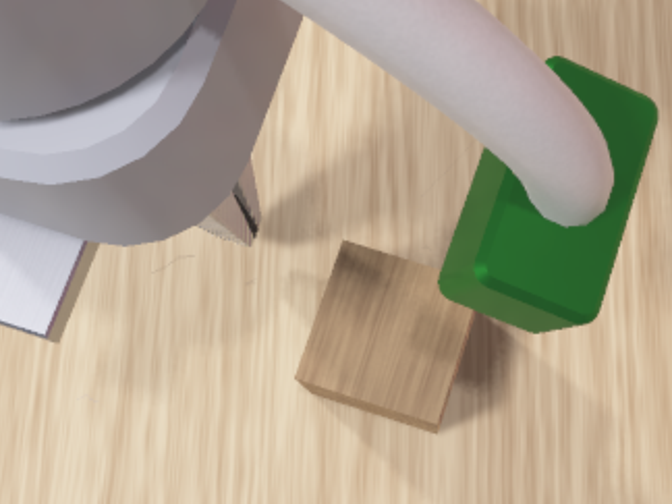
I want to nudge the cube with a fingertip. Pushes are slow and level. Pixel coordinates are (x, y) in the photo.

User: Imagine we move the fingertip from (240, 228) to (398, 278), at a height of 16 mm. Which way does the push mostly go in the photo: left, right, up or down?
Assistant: right

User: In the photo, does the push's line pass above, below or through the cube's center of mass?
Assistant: Above it

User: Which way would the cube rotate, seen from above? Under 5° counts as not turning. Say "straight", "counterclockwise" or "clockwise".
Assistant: clockwise
